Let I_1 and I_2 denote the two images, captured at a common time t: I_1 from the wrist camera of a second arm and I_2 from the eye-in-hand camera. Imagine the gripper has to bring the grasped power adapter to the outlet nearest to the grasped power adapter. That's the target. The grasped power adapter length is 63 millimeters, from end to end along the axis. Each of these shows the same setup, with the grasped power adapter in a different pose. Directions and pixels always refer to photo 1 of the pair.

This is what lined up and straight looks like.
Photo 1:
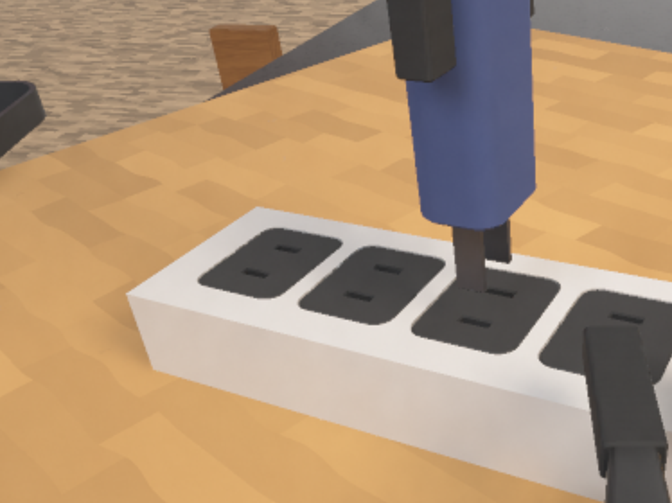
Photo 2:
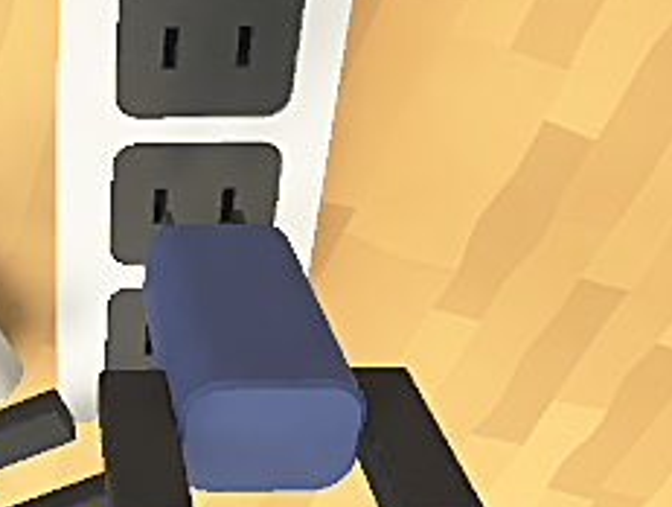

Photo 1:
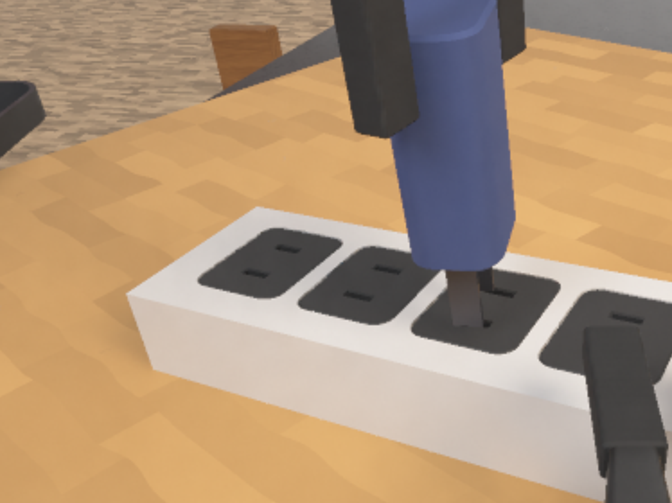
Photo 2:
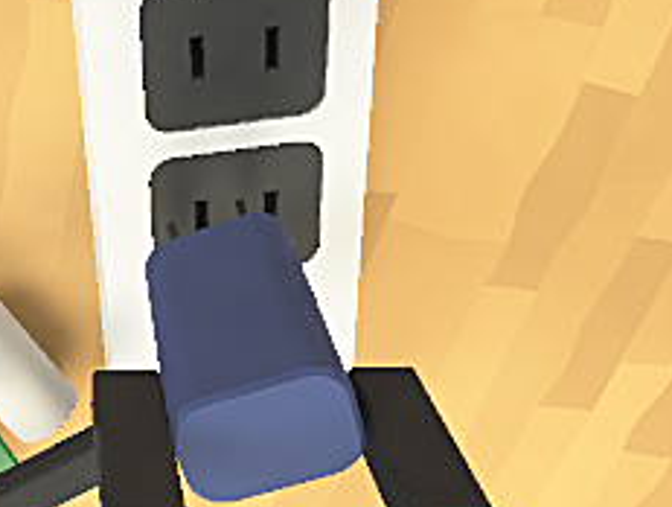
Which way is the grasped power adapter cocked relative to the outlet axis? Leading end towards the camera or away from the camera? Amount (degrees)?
4° away
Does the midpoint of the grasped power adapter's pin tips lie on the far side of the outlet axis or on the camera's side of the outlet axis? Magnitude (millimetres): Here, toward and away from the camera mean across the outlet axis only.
5.0 mm to the camera's side
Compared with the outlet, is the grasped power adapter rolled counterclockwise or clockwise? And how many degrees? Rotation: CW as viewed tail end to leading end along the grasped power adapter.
15° counterclockwise
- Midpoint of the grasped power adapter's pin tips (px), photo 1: (474, 307)
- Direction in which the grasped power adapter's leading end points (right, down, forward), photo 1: [0.09, 0.79, 0.60]
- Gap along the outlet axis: 3.2 mm

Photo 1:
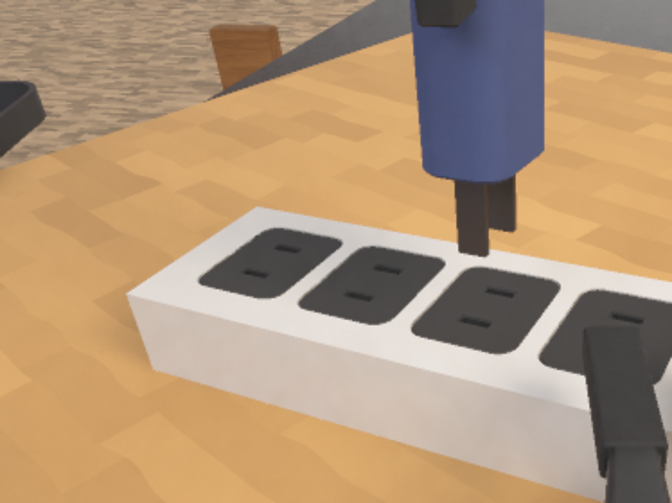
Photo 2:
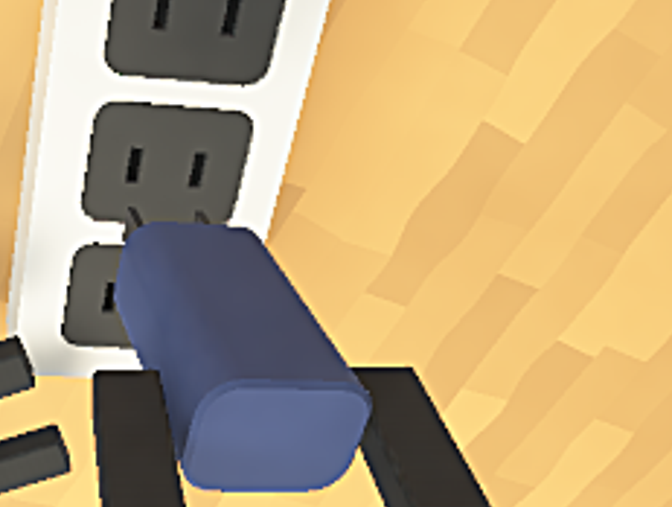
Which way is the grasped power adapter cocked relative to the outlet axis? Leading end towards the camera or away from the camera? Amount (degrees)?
3° towards
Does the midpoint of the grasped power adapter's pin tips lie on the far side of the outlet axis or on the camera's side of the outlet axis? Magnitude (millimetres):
4.7 mm to the camera's side
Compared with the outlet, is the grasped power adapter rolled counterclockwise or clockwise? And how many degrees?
1° clockwise
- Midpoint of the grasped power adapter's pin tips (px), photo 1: (488, 242)
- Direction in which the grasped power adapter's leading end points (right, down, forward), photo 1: [0.03, 0.86, 0.50]
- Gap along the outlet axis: 18.7 mm

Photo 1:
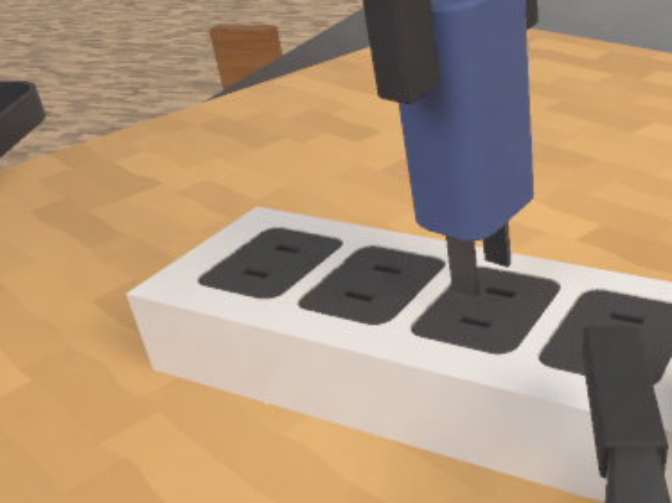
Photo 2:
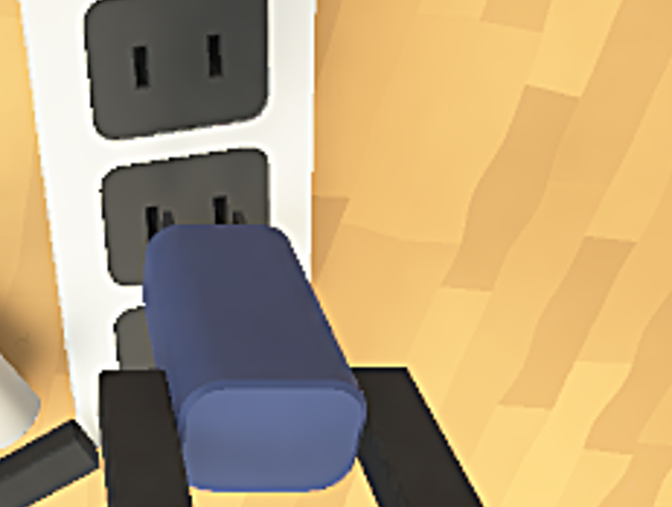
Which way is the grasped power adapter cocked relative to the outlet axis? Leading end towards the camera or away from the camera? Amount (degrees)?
4° away
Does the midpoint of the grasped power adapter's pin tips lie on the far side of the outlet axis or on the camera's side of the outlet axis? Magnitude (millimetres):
1.8 mm to the far side
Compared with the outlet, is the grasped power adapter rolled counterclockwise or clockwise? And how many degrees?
8° clockwise
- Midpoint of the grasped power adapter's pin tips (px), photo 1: (482, 278)
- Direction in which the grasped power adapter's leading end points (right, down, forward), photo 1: [0.07, 0.79, 0.60]
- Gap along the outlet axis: 6.3 mm

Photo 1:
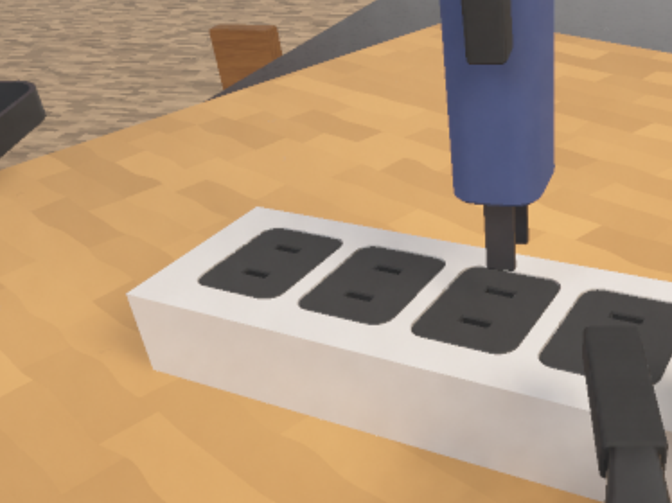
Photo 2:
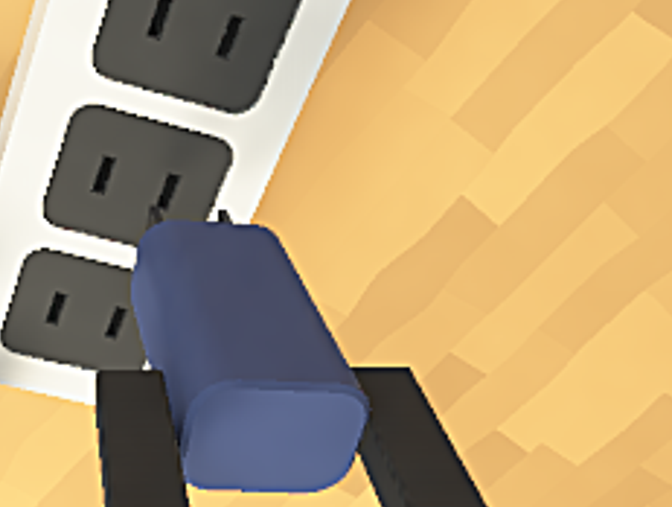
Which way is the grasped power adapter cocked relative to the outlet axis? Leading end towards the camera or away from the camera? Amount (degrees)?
2° towards
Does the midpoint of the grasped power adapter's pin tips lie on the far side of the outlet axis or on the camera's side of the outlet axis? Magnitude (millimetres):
7.3 mm to the far side
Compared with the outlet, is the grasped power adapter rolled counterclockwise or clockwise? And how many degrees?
11° counterclockwise
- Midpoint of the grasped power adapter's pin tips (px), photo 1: (508, 255)
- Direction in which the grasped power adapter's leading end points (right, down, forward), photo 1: [0.04, 0.85, 0.52]
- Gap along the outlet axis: 8.3 mm
